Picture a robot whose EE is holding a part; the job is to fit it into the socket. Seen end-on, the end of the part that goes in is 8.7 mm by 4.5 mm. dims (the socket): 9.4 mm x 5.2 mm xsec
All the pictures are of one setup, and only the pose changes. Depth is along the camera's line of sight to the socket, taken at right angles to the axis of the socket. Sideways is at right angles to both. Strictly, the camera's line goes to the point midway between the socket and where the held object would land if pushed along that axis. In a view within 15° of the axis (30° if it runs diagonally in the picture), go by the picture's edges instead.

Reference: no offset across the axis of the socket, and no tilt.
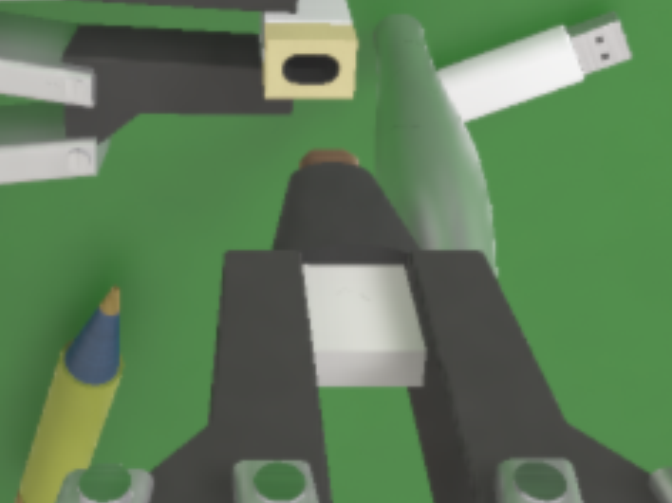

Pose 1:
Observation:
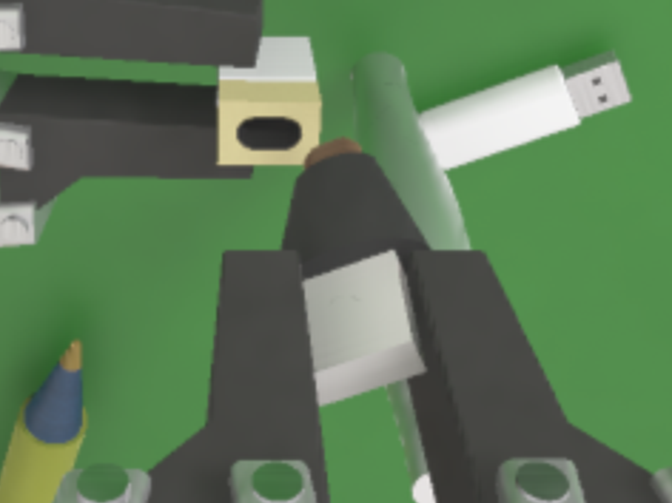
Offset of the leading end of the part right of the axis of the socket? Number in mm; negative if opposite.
+8.6
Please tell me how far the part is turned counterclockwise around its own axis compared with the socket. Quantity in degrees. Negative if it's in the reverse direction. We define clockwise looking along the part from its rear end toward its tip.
+25
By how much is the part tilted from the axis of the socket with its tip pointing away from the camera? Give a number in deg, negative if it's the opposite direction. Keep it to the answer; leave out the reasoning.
-3
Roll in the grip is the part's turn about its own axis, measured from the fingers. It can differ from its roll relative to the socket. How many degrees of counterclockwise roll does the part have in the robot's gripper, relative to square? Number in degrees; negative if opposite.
+25
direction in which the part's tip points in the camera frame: [-0.01, -0.46, 0.89]

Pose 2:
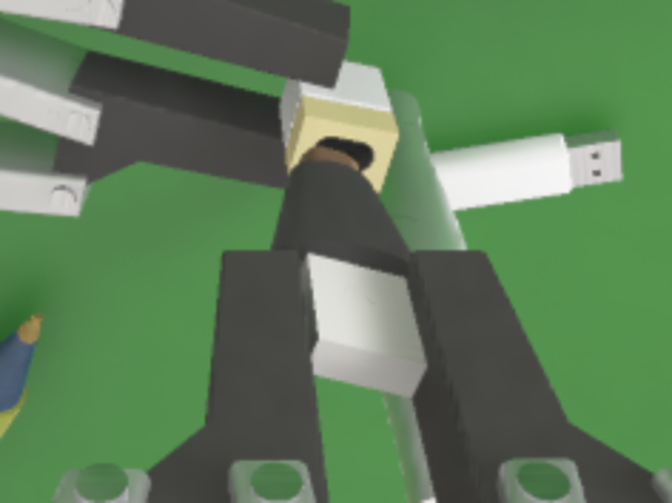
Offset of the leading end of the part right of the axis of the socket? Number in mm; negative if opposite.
-2.5
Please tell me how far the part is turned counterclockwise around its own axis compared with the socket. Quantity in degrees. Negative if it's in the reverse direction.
-5
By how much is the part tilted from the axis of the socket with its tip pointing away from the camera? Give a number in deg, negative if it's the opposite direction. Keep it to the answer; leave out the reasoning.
0
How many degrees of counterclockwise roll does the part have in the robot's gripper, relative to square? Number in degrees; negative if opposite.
-17
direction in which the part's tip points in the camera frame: [-0.02, -0.42, 0.91]

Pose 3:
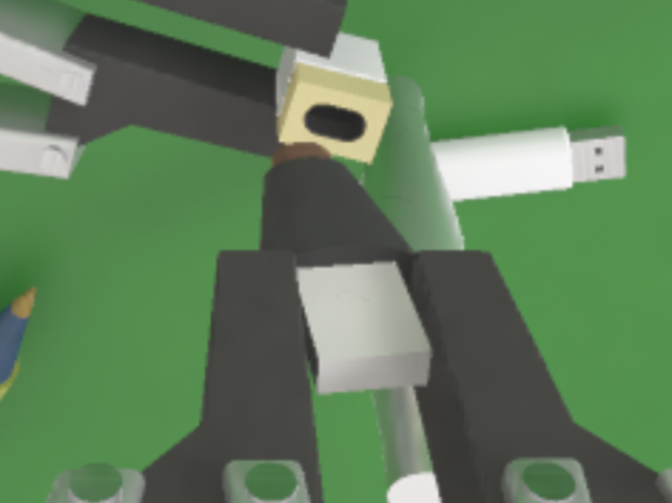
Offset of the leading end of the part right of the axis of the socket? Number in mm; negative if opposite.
-5.8
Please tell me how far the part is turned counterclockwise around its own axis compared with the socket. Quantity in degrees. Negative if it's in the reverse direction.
+14
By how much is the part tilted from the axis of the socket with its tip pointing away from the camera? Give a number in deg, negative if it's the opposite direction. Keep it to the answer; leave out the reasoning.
-4
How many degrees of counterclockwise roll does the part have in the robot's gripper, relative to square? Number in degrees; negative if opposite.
0
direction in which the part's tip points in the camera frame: [-0.14, -0.45, 0.88]

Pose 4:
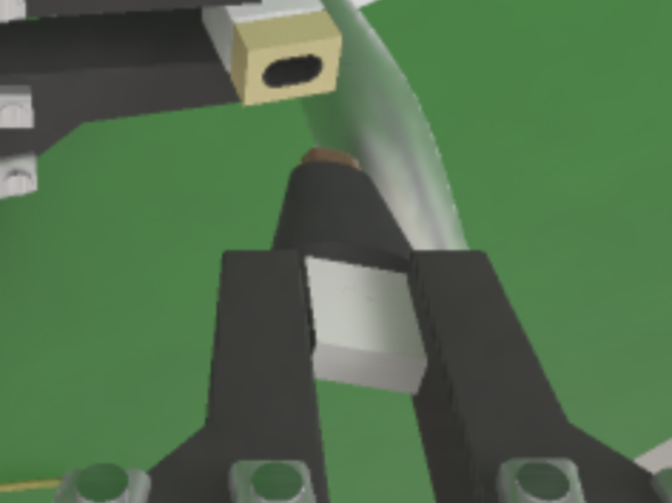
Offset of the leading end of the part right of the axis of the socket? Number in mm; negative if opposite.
-1.7
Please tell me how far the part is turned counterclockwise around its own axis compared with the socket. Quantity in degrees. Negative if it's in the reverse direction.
-12
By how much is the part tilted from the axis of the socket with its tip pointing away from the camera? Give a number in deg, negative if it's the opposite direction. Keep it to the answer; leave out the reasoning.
+20
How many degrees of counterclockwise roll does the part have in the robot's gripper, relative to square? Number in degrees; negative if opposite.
-12
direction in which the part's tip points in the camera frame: [-0.02, -0.42, 0.91]
